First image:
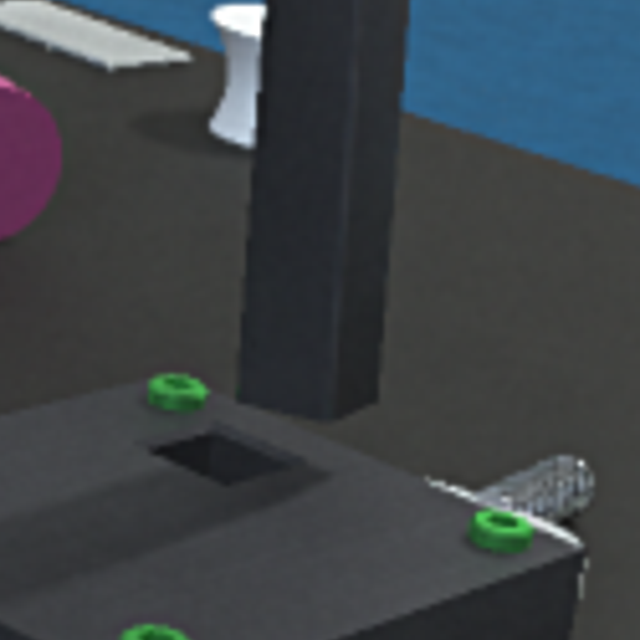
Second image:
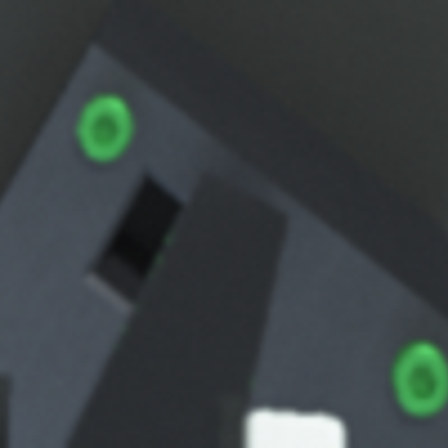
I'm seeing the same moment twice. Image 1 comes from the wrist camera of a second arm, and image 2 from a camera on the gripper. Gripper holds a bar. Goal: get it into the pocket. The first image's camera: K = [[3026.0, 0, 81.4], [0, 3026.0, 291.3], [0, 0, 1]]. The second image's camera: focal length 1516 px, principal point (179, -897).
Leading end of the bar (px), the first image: (307, 401)
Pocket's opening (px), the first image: (219, 451)
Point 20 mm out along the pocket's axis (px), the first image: (249, 244)
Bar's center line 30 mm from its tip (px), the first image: (331, 79)
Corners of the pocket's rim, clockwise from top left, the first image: (140, 443), (214, 423), (299, 460), (225, 481)
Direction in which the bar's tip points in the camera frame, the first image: [-0.05, 0.97, 0.25]
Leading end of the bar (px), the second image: (227, 246)
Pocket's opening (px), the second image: (160, 259)
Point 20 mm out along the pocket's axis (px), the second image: (148, 330)
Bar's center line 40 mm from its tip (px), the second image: (180, 381)
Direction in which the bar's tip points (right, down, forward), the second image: [0.12, 0.42, 0.90]
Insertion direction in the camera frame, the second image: [0.05, 0.38, 0.93]
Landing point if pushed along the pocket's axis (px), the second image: (228, 230)
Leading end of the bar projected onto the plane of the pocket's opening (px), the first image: (298, 456)

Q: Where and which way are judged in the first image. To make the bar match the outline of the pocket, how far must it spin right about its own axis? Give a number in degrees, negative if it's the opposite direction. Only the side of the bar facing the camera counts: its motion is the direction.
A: -11

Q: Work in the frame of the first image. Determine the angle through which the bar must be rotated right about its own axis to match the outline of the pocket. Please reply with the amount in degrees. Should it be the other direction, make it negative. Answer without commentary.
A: -11

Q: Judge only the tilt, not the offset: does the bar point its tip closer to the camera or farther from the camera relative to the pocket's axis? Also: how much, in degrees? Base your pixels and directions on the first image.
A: Closer, 3°

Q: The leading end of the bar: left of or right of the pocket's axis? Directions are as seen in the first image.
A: Right

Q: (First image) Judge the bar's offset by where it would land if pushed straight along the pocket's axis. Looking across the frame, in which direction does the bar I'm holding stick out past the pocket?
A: To the right.

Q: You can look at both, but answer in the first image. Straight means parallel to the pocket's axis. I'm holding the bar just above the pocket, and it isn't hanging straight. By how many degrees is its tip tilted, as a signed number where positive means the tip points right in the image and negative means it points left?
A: 4°

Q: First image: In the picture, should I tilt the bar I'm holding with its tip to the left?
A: Yes

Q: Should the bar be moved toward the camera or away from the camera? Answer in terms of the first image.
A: toward the camera

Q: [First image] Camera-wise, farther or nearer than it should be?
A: Farther

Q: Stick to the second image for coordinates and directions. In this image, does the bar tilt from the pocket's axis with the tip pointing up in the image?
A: No

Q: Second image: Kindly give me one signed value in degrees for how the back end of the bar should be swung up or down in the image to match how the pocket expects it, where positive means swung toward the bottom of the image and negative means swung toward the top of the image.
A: +3°
